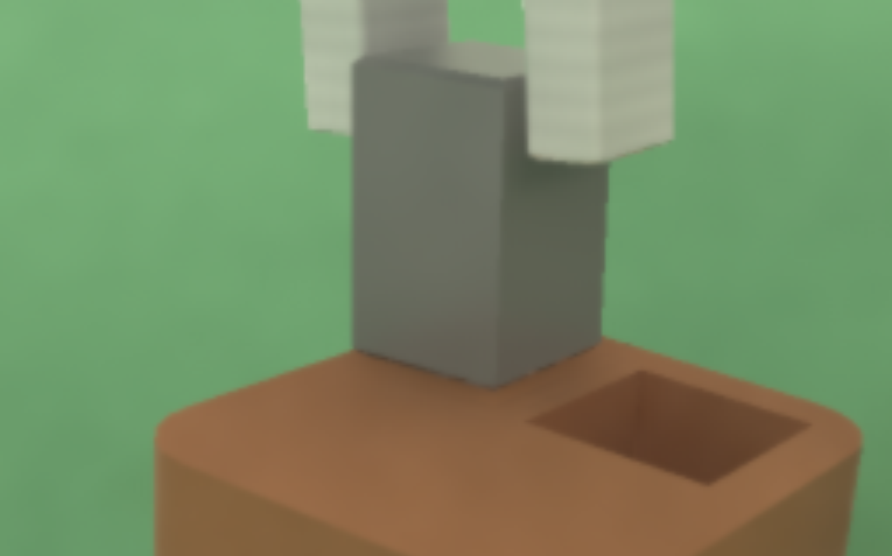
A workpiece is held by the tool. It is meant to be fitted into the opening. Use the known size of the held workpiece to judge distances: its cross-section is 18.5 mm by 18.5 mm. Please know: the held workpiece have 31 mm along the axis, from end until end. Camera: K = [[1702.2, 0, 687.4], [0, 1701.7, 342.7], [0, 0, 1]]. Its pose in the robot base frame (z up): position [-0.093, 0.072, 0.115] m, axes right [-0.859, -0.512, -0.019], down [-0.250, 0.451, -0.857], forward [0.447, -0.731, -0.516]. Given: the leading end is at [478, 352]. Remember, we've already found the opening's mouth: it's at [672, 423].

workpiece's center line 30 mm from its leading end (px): [485, 67]
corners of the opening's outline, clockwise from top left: [524, 421], [641, 369], [813, 424], [708, 486]
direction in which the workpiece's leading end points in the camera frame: [-0.06, 0.95, 0.31]
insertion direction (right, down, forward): [-0.11, 0.94, 0.33]
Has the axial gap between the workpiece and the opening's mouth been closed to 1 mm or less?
yes
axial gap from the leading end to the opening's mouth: 1 mm
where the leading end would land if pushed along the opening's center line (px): [477, 358]
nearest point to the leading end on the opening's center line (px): [672, 417]
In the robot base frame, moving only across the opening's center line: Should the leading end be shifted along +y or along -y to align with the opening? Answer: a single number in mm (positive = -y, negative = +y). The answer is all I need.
-1
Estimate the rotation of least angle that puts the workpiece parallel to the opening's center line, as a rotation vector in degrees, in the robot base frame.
[0, -3, -1]
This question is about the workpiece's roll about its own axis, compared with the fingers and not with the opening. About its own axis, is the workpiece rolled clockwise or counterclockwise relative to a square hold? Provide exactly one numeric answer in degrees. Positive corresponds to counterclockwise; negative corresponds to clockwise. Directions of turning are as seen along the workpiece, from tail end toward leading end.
-1
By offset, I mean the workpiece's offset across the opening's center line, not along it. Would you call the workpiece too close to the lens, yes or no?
No
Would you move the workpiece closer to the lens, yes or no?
Yes
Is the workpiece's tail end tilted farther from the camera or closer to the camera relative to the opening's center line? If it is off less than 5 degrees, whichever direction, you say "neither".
neither
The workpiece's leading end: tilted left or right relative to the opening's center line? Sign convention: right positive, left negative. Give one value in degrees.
3
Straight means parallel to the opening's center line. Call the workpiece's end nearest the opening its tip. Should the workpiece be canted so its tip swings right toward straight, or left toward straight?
Left
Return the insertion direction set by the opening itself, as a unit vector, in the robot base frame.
[0.01, 0.24, -0.97]
